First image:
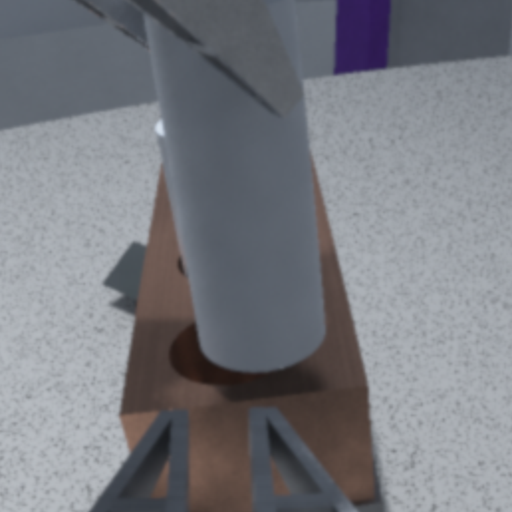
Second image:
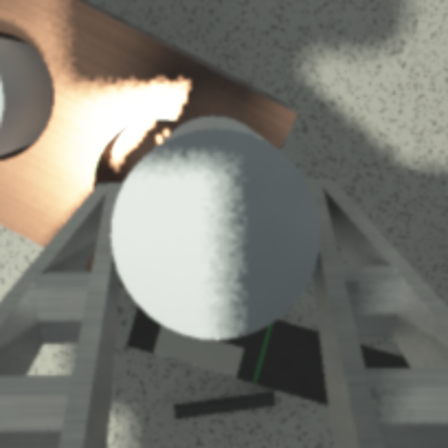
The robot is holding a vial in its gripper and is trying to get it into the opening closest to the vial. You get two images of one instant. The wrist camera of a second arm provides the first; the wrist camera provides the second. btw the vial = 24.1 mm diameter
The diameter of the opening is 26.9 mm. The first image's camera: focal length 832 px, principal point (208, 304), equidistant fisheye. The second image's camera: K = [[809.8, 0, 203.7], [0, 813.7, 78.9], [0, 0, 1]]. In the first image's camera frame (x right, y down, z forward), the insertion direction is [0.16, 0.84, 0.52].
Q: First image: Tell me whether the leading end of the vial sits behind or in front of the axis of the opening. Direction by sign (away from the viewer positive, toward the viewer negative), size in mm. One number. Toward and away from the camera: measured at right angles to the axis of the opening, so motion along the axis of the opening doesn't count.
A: -9

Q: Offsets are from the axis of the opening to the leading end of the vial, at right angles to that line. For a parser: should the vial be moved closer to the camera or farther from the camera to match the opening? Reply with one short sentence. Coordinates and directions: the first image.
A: It should be moved farther from the camera.

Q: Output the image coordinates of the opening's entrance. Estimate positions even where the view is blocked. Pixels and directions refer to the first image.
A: (232, 345)

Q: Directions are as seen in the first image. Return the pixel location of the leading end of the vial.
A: (263, 338)

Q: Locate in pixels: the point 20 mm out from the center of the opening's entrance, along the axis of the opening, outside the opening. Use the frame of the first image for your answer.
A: (217, 260)

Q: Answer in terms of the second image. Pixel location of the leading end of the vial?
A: (213, 178)

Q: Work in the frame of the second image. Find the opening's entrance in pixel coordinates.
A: (158, 183)

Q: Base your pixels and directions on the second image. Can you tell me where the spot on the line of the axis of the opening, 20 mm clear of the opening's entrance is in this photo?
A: (150, 198)

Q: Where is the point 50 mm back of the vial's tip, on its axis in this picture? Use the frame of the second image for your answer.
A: (214, 215)

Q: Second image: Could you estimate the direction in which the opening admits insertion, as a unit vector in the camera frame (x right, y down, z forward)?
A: [0.01, 0.00, 1.00]

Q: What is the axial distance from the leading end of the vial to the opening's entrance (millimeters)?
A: 7 mm

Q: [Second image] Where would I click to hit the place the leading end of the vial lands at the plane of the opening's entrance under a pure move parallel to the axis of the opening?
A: (213, 174)

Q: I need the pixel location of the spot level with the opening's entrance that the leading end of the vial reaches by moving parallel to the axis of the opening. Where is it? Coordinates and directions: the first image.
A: (267, 367)
